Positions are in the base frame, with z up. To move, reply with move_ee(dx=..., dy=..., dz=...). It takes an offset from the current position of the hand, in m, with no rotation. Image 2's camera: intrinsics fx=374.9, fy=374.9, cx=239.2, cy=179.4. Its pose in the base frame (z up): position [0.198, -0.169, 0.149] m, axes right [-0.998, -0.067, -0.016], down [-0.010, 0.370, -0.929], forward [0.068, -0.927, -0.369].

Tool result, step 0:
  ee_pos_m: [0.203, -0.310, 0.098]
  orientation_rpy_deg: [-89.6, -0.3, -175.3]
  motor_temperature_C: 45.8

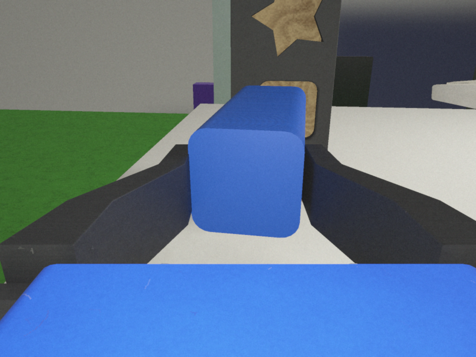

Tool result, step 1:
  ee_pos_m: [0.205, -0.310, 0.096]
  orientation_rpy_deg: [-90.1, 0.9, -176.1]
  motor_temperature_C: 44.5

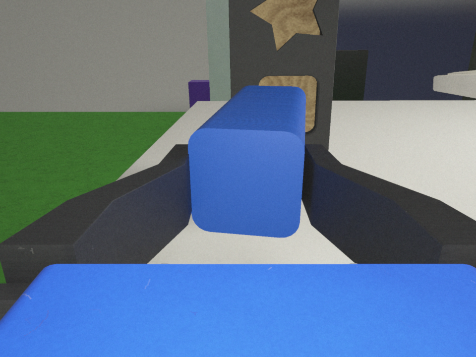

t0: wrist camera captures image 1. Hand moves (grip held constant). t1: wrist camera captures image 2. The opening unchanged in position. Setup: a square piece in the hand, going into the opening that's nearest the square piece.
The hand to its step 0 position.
move_ee(dx=-0.002, dy=0.000, dz=0.002)
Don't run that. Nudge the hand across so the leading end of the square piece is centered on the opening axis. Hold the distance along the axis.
move_ee(dx=-0.012, dy=0.000, dz=0.001)
